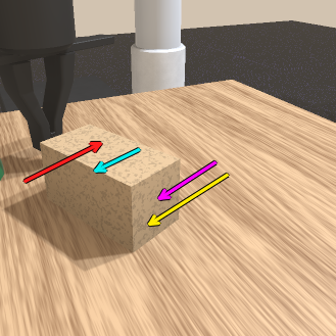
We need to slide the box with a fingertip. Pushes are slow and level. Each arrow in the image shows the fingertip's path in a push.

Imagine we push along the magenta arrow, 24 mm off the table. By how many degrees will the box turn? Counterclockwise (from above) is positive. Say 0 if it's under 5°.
-27
